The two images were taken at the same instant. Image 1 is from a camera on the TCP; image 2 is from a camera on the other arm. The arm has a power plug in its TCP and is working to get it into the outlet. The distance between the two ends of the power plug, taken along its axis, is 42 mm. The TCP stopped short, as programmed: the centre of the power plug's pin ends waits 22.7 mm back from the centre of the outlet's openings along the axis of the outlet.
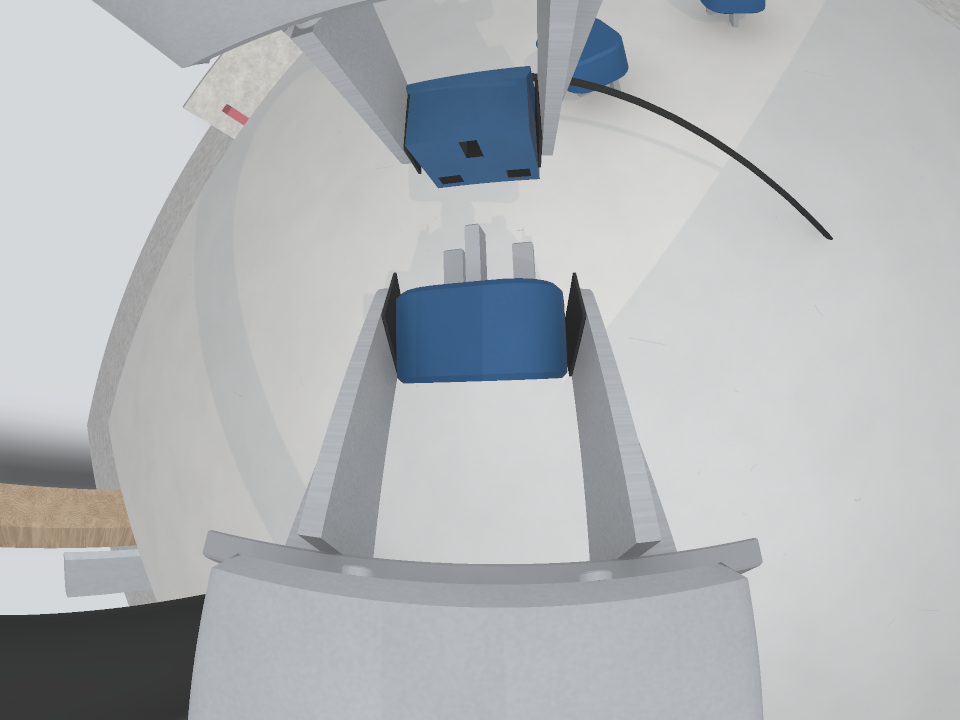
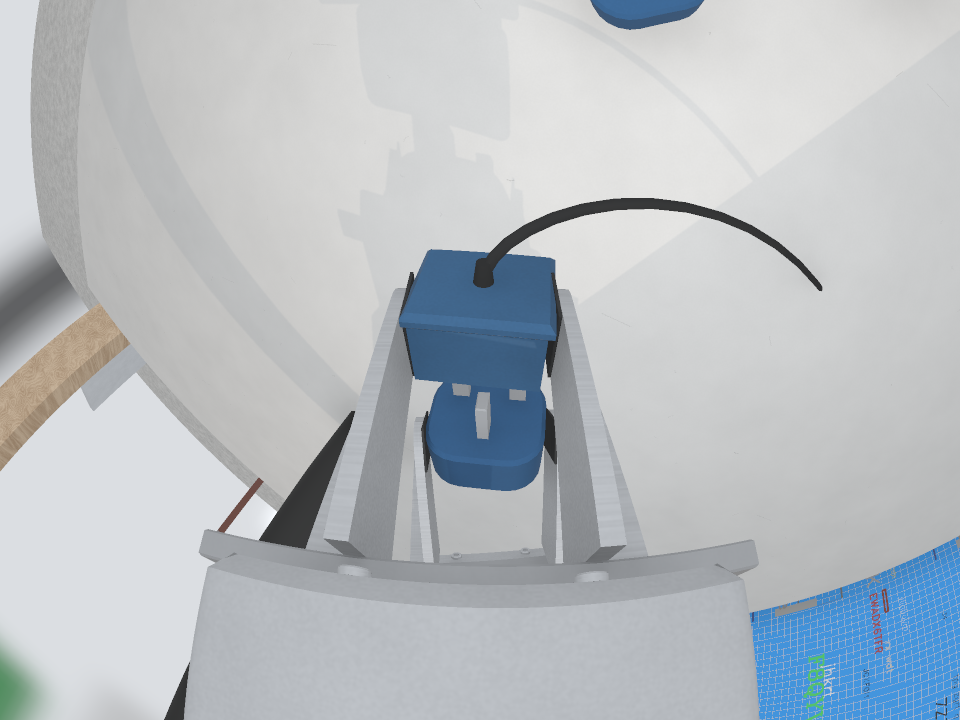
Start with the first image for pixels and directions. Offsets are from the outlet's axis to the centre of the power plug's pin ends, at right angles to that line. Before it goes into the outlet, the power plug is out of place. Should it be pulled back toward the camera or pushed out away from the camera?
Pulled back
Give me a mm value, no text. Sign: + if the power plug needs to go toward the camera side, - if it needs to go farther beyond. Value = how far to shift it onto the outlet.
5
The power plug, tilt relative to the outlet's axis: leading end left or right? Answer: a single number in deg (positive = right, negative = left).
-2.3
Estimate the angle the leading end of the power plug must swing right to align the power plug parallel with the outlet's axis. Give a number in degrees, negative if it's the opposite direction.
2.3
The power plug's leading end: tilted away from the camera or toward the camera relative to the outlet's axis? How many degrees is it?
0.6 deg away
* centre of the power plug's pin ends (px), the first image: (481, 237)
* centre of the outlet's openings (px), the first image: (477, 161)
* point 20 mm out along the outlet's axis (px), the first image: (477, 222)
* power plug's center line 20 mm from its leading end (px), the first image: (483, 303)
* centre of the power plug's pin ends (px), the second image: (485, 383)
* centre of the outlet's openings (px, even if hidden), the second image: (483, 348)
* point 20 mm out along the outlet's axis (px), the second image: (483, 390)
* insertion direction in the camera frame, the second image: [0.00, -0.68, -0.73]
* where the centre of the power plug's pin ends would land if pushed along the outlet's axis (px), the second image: (485, 335)
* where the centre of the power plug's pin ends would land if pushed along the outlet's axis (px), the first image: (481, 170)
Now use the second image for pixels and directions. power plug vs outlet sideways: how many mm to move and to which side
1 mm, left
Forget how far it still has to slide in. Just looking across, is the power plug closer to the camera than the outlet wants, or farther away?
farther away
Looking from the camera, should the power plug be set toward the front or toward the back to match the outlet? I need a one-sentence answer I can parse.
It should be set toward the front.
